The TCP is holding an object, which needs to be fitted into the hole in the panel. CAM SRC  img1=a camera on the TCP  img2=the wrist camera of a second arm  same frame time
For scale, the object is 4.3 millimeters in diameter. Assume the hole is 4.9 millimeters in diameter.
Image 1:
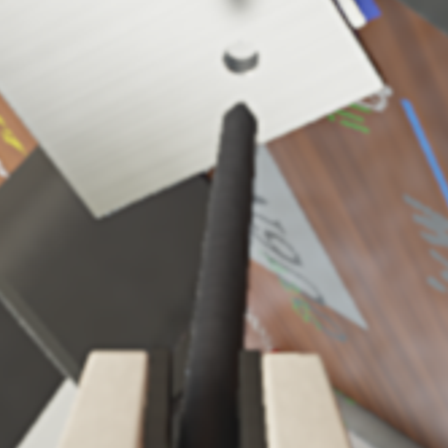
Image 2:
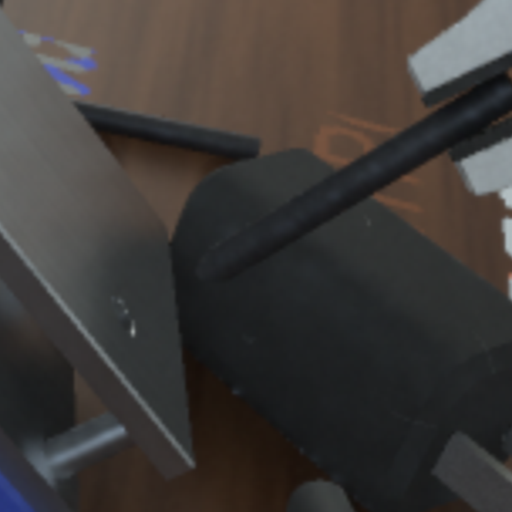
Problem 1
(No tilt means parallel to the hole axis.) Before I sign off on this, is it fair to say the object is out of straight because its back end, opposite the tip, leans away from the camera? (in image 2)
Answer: No
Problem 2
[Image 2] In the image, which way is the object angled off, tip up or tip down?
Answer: Tip down
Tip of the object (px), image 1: (241, 105)
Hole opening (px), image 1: (241, 59)
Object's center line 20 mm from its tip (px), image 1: (225, 270)
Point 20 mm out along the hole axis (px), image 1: (242, 180)
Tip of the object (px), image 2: (200, 275)
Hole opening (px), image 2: (123, 315)
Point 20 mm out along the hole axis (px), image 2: (280, 235)
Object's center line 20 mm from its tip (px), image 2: (356, 181)
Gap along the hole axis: 10 mm
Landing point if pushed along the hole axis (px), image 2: (124, 314)
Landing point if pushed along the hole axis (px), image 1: (241, 54)
